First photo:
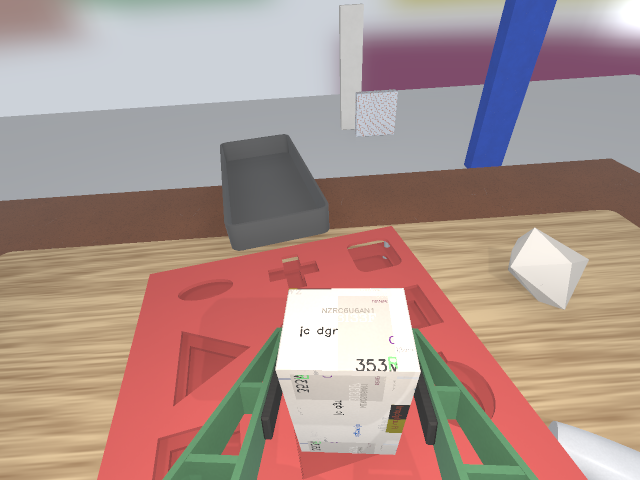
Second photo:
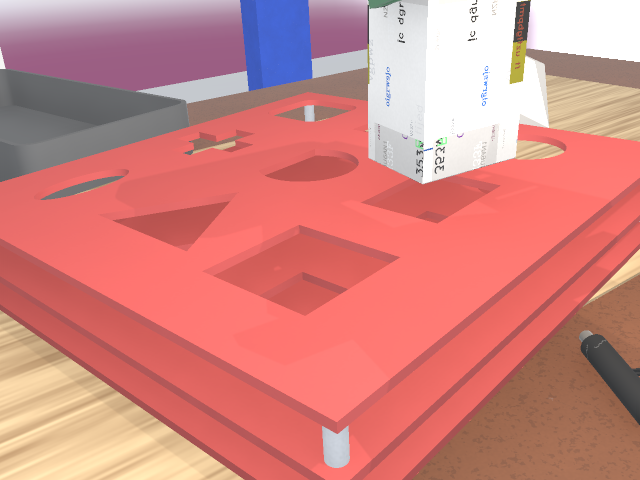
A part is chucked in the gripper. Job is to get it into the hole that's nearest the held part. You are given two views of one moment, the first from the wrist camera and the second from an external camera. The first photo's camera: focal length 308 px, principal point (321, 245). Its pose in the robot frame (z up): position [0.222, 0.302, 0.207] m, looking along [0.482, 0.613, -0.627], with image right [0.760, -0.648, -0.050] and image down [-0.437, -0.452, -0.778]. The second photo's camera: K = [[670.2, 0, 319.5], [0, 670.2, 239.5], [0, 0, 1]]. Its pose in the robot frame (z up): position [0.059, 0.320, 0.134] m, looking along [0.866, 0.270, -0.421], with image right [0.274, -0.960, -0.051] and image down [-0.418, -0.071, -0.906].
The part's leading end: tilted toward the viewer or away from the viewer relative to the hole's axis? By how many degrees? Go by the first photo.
2 degrees away
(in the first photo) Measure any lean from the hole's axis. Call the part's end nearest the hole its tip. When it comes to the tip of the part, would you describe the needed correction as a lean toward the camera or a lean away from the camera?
Toward
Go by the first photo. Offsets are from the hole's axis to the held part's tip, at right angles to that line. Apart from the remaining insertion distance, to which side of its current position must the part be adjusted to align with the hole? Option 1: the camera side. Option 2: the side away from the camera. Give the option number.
1
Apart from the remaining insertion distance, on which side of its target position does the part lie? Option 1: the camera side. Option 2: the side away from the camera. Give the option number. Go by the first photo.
2
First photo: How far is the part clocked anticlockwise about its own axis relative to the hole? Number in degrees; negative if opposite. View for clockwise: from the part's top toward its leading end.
-17
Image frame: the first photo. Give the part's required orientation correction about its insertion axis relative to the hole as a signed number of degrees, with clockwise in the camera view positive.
-17°
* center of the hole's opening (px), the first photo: (337, 429)
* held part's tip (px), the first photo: (347, 416)
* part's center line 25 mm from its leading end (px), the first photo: (346, 389)
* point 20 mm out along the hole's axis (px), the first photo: (336, 409)
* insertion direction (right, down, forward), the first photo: [0.05, 0.78, 0.63]
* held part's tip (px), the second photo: (441, 158)
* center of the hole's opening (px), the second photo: (432, 193)
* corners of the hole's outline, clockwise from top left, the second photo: (360, 202), (427, 169), (501, 185), (437, 223)
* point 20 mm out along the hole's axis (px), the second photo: (433, 132)
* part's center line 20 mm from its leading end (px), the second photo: (443, 95)
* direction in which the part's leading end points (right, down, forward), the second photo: [0.04, 0.89, 0.45]
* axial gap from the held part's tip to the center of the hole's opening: 10.4 mm
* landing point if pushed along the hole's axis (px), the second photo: (440, 189)
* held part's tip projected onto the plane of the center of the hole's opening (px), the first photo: (347, 426)
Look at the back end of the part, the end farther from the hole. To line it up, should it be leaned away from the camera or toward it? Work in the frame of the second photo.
Away
